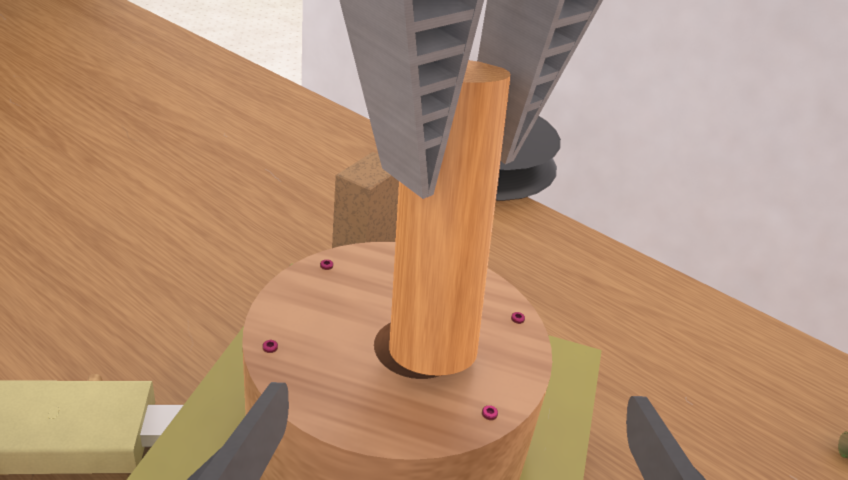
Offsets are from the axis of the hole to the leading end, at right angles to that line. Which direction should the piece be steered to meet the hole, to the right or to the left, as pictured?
It should be steered to the left.
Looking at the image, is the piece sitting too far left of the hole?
No
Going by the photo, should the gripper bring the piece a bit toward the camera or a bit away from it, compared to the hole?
A bit away from the camera, 4 mm.
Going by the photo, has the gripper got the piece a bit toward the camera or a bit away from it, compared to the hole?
A bit toward the camera, 4 mm.
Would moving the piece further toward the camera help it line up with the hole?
No
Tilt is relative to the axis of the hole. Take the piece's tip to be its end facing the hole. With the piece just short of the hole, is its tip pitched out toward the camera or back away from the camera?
Out toward the camera
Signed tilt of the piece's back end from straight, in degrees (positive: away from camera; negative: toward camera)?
+10.2°
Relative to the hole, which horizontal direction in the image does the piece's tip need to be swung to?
Left
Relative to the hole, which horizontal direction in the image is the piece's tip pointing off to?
Right
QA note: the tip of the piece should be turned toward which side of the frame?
Left
